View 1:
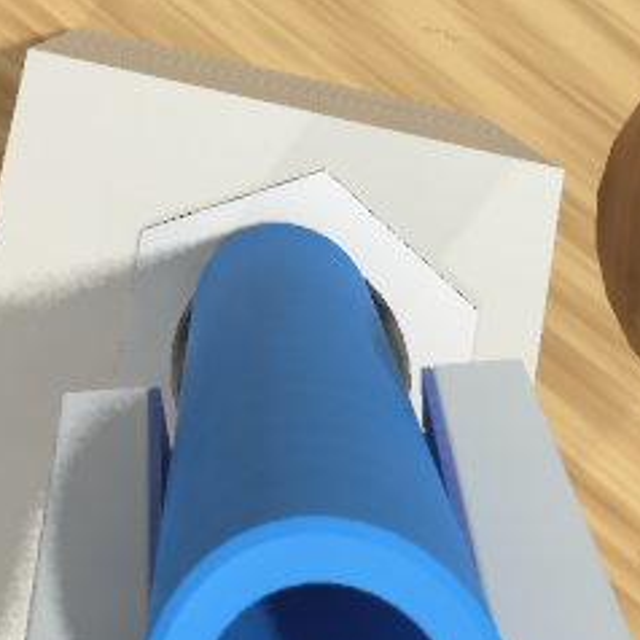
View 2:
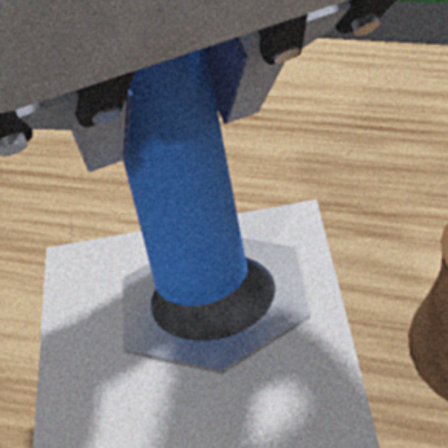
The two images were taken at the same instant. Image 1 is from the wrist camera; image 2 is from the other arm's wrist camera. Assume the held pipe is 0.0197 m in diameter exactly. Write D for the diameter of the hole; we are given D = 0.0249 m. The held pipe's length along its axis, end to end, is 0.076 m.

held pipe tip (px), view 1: (282, 318)
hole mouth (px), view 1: (289, 373)
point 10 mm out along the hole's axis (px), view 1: (293, 405)
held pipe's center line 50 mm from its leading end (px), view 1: (304, 516)
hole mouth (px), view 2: (213, 295)
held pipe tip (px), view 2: (200, 273)
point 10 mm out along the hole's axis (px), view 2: (205, 259)
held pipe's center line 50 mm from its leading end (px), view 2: (155, 69)
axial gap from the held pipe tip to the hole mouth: 0.17 cm
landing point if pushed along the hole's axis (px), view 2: (202, 279)
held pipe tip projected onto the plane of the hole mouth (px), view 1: (282, 314)
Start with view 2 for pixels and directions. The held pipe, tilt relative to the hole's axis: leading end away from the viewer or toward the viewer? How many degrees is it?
0.0 degrees
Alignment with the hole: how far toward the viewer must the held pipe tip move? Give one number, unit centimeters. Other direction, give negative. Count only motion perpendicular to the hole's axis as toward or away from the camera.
0.59
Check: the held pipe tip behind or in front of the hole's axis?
behind
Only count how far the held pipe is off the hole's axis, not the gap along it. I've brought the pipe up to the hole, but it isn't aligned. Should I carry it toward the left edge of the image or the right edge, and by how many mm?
The right edge, 1.5 mm
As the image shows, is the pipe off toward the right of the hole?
No
